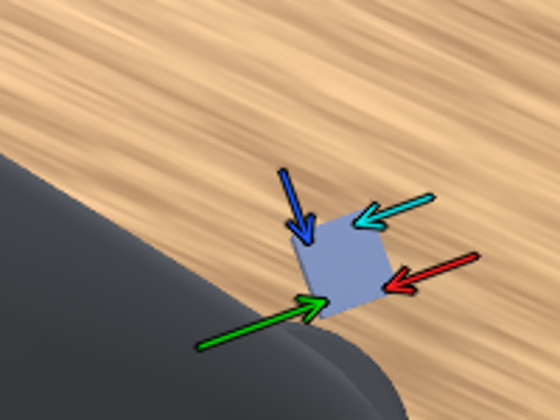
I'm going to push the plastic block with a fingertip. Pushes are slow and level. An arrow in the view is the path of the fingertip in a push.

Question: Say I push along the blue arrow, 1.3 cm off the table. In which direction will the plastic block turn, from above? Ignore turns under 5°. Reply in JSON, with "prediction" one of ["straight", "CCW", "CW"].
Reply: {"prediction": "CCW"}
